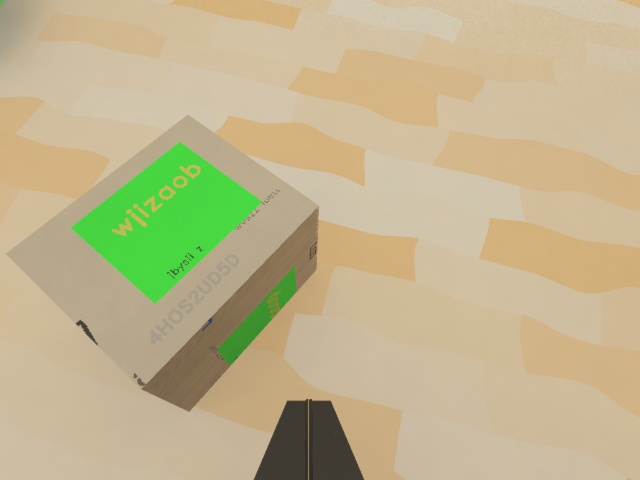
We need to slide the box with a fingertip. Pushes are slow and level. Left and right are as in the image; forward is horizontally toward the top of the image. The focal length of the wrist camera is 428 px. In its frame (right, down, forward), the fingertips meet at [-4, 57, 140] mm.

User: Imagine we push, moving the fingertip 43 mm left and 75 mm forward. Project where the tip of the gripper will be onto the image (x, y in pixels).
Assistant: [205, 217]

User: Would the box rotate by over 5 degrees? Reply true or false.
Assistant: true

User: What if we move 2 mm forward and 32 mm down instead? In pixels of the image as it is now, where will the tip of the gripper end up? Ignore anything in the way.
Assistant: [308, 419]
